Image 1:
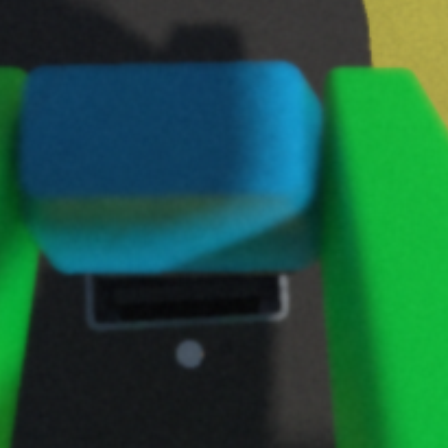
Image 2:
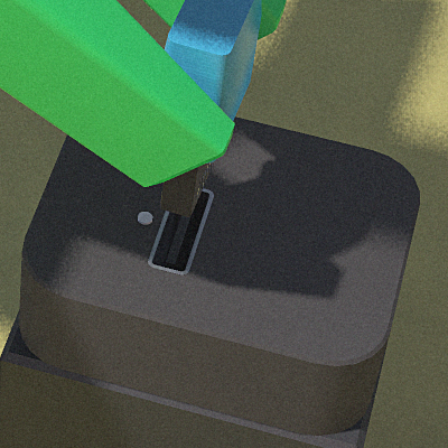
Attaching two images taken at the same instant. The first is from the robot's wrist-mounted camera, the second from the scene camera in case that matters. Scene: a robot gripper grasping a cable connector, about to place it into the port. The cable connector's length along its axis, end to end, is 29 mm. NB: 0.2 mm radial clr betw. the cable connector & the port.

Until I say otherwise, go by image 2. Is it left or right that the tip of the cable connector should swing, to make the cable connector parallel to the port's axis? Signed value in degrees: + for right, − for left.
0
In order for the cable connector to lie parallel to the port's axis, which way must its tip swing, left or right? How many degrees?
0 degrees
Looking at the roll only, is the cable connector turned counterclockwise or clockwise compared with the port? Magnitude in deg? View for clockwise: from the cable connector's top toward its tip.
clockwise, 3 degrees
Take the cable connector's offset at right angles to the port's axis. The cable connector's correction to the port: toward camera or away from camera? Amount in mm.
Away from camera, 1.3 mm.
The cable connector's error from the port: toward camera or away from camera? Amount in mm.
Toward camera, 1.3 mm.
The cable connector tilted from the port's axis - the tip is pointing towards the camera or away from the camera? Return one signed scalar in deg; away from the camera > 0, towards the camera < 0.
-2
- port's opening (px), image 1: (186, 290)
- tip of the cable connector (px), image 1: (197, 248)
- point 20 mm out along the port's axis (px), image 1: (175, 227)
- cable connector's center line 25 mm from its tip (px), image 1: (167, 148)
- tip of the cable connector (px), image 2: (191, 177)
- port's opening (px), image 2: (181, 228)
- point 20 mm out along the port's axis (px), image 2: (195, 125)
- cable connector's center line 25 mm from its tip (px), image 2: (212, 31)
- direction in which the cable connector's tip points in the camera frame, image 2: [-0.05, 0.69, 0.73]
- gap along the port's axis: 11.6 mm
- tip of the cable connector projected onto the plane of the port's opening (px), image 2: (182, 235)
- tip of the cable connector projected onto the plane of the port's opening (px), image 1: (201, 283)
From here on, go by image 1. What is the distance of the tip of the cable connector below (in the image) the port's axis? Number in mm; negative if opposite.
-0.5
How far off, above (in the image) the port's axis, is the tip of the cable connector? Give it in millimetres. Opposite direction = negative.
0.5
